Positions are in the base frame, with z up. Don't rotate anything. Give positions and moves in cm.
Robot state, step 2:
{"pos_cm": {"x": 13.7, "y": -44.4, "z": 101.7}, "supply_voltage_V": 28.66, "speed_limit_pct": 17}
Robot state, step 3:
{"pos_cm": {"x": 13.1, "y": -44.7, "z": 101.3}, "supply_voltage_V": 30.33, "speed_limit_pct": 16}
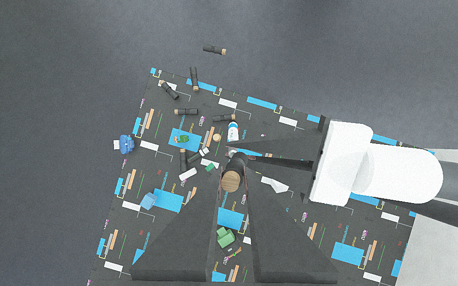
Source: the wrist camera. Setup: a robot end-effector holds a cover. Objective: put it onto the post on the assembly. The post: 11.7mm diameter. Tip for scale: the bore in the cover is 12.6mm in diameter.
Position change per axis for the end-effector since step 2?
{"x": -0.6, "y": -0.3, "z": -0.4}

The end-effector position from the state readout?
{"x": 13.1, "y": -44.7, "z": 101.3}
